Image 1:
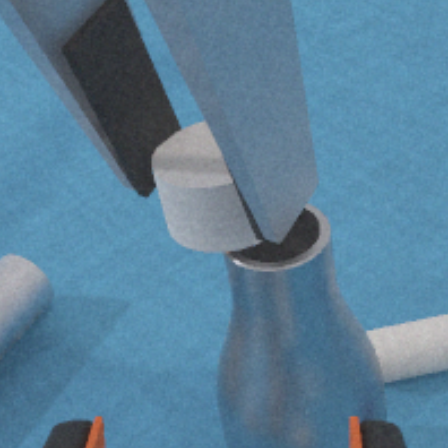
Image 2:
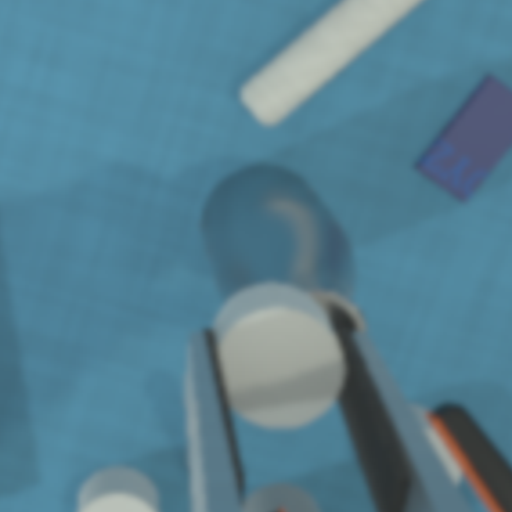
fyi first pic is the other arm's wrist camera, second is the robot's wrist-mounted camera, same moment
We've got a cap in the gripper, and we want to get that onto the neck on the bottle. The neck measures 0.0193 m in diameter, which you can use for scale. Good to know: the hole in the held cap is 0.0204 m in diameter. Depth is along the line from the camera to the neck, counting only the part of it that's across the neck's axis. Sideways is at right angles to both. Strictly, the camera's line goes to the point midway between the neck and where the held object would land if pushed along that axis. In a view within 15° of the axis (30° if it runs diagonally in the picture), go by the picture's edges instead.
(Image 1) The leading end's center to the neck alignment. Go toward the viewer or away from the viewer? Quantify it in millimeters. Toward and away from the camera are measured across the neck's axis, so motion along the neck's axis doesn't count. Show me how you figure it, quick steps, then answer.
Image 1: leading end at (231, 213), neck at (275, 231)
Image 2: leading end at (271, 339), neck at (319, 338)
Let g be the gap along the axis, d the offset away from image 1's camera, and s the offset to the right in image 1
s ≈ -7.1 mm
In image 1 it looks 4.4 mm out along the axis: 0.77 g + 0.63 d + 0.02 s = 4.4
In image 2 it looks -3.4 mm out along the axis: 0.45 g - 0.87 d - 0.21 s = -3.4
Solving: g = 0.9 mm, d = 6.1 mm
Answer: toward, 6.1 mm

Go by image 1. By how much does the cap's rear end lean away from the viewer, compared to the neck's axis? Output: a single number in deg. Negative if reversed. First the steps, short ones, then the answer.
If it were straight, the cap would be seen about 52° from end-on
It's seen about 56° from end-on
Its rear end leans 56 - 52 = 4° away from the viewer, so its leading end points toward the viewer
Answer: 4

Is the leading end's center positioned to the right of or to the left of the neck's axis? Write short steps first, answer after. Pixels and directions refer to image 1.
Leading end at (231, 213), neck at (275, 231)
Gap along the axis ≈ 0.9 mm
Pushed straight on, it lands at (232, 217)
Its miss has a component of 40.3 px to the left
Scale that way ≈ 5.66 px/mm
Offset = 40.3 / 5.66 = 7.1 mm
Answer: left
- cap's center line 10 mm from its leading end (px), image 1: (220, 166)
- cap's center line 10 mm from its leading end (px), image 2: (277, 360)
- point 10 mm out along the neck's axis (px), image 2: (330, 361)
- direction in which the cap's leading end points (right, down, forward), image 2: [0.10, -0.14, 0.98]
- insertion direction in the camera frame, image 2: [0.04, -0.17, 0.98]
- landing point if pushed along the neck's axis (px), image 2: (271, 337)
